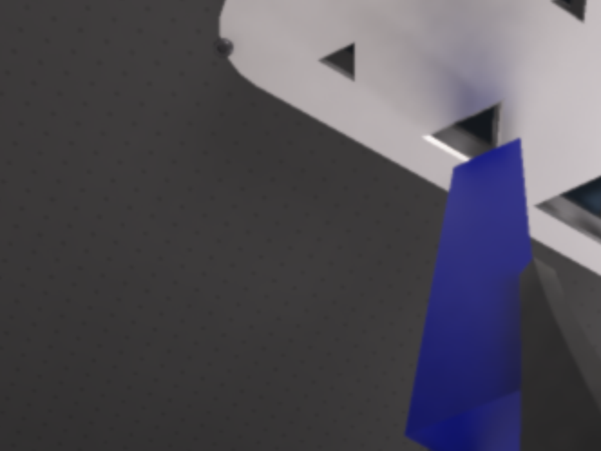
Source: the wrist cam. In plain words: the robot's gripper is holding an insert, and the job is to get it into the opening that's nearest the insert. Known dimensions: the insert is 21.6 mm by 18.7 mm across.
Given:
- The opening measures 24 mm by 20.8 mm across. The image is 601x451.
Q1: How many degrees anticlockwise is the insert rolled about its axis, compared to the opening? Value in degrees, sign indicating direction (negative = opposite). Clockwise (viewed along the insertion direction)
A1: 0
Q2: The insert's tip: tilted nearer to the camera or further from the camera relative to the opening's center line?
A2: Further
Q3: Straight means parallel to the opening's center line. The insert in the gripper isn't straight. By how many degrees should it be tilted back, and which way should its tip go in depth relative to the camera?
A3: 5°, tip toward the camera
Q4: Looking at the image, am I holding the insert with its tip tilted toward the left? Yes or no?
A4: No
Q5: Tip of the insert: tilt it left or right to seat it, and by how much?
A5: Left by 3°
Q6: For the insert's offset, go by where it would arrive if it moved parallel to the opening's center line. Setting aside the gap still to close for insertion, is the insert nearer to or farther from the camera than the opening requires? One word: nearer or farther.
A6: farther
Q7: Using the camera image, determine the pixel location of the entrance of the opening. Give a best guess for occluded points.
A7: (475, 139)
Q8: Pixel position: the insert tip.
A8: (496, 170)
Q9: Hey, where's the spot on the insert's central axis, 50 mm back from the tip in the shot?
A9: (494, 267)
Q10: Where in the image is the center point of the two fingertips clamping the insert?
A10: (499, 315)
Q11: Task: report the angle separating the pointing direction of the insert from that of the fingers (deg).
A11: 0°
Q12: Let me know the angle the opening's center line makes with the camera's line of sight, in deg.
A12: 26°
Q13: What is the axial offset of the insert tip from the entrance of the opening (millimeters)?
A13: 10.3 mm
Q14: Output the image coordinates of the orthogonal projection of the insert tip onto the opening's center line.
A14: (476, 154)
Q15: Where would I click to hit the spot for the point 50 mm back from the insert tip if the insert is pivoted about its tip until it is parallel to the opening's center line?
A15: (510, 284)
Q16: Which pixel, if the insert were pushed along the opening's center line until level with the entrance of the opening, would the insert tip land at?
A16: (494, 153)
